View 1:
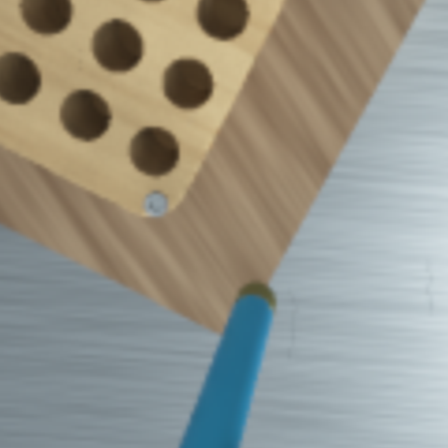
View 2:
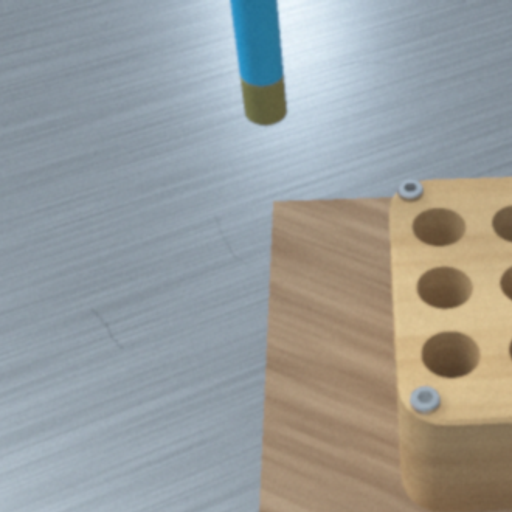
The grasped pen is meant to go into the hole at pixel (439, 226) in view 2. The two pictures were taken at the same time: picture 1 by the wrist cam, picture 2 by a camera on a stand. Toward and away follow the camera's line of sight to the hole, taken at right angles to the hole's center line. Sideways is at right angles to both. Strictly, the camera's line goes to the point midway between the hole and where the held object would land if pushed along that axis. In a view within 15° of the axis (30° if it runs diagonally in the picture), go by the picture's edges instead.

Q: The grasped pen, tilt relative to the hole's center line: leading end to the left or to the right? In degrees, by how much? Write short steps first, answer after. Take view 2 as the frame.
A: Leading end at (266, 114)
20 mm back along its center line: (258, 40)
If it were straight, that would be at (254, 39)
The difference has a component of 3.8 px to the right
At about 4.77 px/mm, that's 3.8 / 4.77 = 0.8 mm
Its tail end leans asin(0.8 / 20) = 2° that way, so its leading end points to the left
Answer: left, 2 deg
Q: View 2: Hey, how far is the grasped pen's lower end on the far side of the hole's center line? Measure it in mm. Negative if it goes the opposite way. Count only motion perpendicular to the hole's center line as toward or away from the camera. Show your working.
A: View 2: leading end at (266, 114), hole at (439, 226)
View 1: leading end at (256, 300), hole at (154, 151)
Let g be the gap along the axis, d the offset away from view 2's camera, and s the offset to the right in view 2
s ≈ -38.3 mm
In view 2 it looks 24.5 mm out along the axis: 0.7 g + 0.71 d + 0.08 s = 24.5
In view 1 it looks 12.3 mm out along the axis: 0.25 g + 0.94 d + 0.23 s = 12.3
Solving: g = 22.7 mm, d = 16.4 mm
Answer: 16.4
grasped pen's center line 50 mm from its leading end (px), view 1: (233, 373)
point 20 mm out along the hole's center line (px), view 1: (141, 167)
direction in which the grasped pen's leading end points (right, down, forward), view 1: [0.05, -0.29, 0.96]
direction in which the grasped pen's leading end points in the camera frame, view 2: [-0.07, 0.58, 0.81]
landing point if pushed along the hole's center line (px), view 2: (277, 187)
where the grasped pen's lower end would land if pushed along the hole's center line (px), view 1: (262, 272)
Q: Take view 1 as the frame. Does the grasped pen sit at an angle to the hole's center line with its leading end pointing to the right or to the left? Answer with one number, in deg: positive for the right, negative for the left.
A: 2
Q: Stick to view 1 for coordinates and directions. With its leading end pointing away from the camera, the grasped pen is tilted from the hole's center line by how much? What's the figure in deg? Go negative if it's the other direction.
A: 1
